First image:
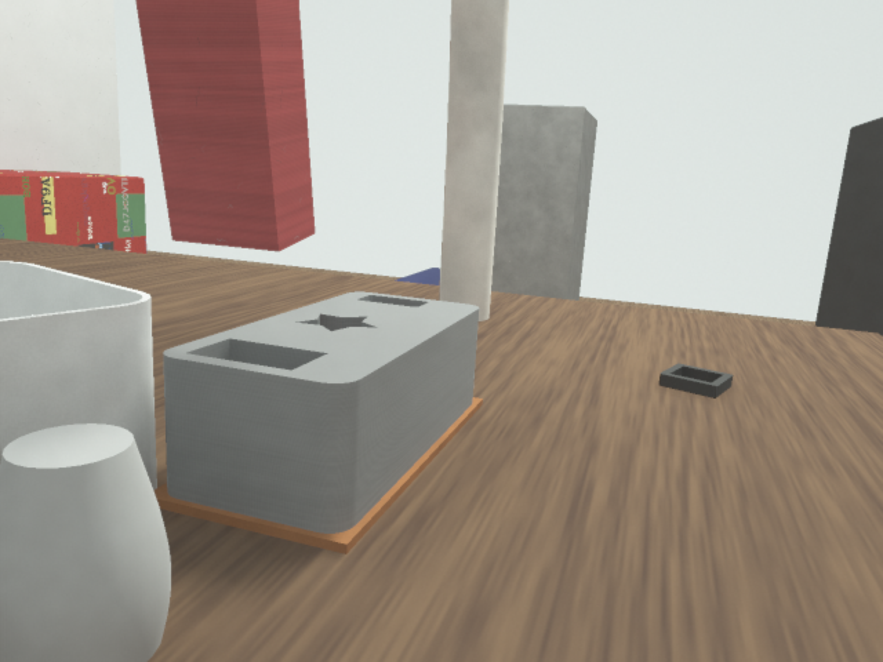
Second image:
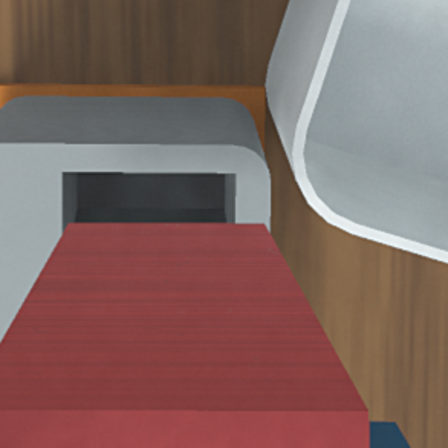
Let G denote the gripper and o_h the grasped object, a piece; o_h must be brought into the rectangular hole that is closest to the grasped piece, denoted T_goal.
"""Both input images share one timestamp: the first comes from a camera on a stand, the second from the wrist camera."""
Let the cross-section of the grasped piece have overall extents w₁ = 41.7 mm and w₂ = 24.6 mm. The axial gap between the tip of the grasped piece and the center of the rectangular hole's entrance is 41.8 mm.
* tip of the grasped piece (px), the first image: (245, 237)
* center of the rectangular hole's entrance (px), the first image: (258, 353)
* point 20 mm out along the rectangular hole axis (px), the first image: (258, 299)
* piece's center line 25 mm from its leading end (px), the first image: (237, 164)
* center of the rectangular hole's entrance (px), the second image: (148, 223)
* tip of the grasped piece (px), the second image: (166, 281)
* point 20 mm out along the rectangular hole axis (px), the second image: (147, 251)
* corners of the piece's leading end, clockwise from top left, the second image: (68, 222), (264, 223), (264, 340), (68, 340)
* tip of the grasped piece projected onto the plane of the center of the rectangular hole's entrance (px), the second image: (166, 218)
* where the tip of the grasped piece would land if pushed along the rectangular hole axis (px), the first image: (245, 352)

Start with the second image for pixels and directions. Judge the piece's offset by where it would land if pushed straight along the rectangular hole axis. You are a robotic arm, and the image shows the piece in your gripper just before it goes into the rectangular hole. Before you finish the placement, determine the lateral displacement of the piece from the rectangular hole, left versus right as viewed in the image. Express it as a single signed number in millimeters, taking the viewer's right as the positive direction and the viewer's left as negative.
+4.4 mm

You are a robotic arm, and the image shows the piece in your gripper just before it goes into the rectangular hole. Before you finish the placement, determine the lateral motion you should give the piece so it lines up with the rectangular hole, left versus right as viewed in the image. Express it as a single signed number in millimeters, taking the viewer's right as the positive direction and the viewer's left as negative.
-4.4 mm

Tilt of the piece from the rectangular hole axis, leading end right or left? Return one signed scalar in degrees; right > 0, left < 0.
0.3

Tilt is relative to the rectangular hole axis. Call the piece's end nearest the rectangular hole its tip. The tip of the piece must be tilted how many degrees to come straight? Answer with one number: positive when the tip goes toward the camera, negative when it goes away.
+10.4°

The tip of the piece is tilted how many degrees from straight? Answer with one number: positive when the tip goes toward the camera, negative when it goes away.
-10.4°

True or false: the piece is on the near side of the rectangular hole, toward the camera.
True

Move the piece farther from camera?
Yes
